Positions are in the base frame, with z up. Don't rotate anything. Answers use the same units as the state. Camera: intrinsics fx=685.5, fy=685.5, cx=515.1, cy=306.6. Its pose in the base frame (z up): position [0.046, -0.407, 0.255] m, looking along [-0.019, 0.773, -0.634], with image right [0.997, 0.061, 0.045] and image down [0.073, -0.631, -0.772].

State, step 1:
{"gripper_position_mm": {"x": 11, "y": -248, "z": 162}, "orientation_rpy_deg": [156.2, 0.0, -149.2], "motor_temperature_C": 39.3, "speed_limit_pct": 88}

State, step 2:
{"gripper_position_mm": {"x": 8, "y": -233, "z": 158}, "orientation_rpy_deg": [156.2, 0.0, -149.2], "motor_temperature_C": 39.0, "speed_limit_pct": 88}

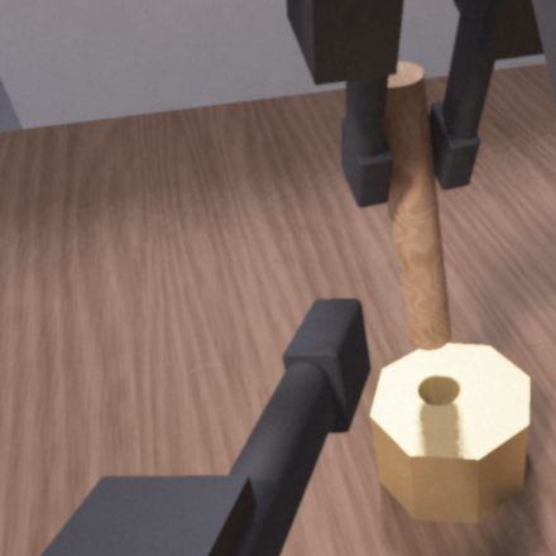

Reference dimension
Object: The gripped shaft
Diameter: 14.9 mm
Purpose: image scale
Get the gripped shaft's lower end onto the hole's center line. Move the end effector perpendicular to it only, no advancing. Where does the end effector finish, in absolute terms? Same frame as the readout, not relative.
{"x": 11, "y": -238, "z": 158}

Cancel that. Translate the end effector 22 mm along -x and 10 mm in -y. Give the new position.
{"x": -14, "y": -243, "z": 158}

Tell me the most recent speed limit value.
88%
